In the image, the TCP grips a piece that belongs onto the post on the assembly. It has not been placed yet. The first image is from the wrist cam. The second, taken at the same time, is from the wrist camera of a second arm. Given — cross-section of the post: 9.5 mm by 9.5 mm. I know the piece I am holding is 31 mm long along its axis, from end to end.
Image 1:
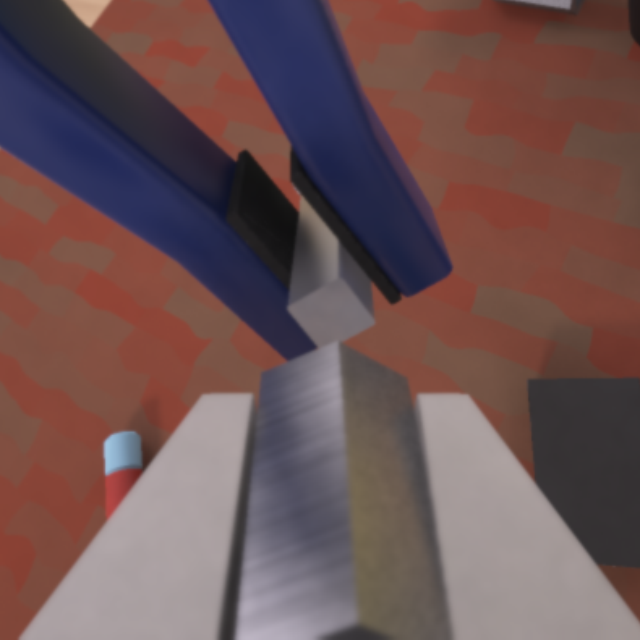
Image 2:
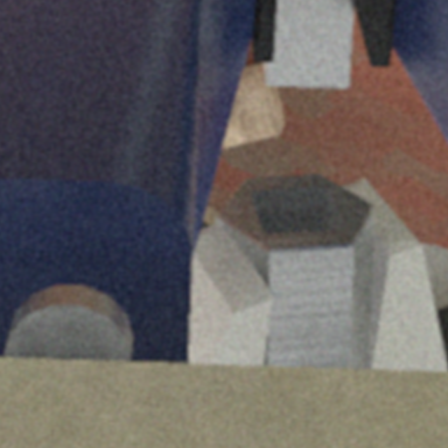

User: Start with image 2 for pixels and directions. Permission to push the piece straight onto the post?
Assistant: Not yet. Turn the piece 8 deg anticlockwise, as seen from its tail end. Then push it straight on.
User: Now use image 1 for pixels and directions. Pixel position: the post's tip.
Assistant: [331, 315]
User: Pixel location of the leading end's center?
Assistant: [331, 406]
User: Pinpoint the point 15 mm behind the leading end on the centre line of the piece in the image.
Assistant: [336, 520]
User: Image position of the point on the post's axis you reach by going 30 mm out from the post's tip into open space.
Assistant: [330, 494]
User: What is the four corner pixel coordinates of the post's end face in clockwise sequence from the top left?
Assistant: [285, 307], [341, 276], [377, 323], [322, 352]
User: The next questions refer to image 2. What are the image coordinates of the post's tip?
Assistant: [304, 70]
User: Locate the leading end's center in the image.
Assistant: [296, 209]
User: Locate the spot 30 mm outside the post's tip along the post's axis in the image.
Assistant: [291, 300]
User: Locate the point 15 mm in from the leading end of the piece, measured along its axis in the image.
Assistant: [293, 318]
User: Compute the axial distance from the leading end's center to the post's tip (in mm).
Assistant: 18
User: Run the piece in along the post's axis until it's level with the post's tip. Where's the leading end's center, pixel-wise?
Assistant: [304, 70]
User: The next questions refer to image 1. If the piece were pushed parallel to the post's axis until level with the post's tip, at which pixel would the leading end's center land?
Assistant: [332, 315]
